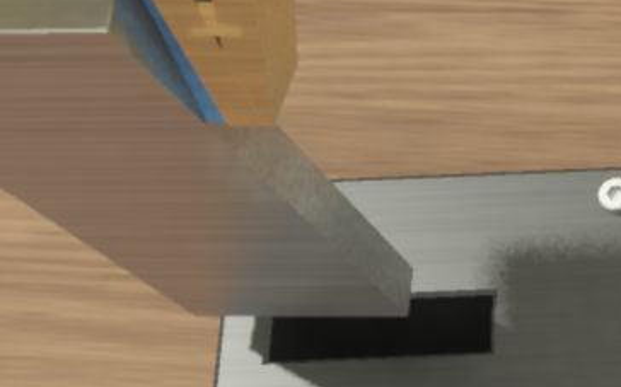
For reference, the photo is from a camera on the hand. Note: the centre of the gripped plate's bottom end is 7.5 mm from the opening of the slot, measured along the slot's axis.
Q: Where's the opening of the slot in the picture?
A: (380,326)

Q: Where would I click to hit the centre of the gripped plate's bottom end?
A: (305,292)

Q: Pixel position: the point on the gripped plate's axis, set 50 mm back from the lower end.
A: (67,97)

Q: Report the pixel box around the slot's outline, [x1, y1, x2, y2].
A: [266, 292, 492, 360]

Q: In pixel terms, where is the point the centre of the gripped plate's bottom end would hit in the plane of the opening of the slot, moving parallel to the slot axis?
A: (326,314)

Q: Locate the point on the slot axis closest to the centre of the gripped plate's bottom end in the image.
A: (361,305)

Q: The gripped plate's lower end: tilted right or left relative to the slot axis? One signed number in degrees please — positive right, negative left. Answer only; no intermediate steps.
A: 3

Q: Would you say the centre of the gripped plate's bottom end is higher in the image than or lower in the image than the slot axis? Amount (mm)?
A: higher, 1.8 mm

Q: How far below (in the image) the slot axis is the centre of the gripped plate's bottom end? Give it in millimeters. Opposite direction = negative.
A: -1.8

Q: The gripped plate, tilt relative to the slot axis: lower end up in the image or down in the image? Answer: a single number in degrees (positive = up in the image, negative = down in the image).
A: 1

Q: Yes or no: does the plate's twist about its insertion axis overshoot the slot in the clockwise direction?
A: Yes

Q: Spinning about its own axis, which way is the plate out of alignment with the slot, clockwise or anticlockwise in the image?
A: It's out clockwise.

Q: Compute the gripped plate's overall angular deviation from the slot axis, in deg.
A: 3°
